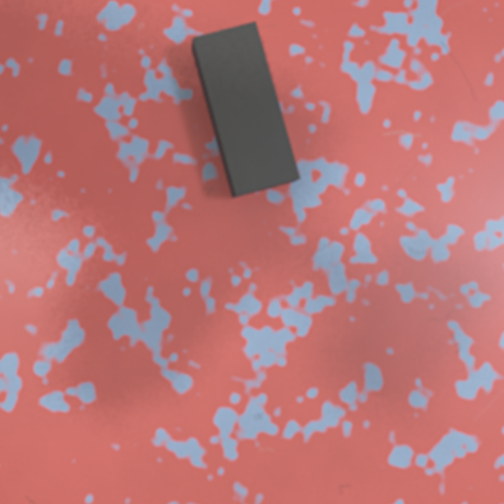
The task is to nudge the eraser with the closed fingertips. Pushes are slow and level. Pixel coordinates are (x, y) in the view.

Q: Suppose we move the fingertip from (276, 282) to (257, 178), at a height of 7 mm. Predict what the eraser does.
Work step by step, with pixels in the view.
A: In the view, it goes mostly up.
The center of mass is at (243, 111).
The push's line passes through the center of mass.
Pushing up, through the center of mass, slides it with almost no turn.
Answer: It slides along with almost no turn.
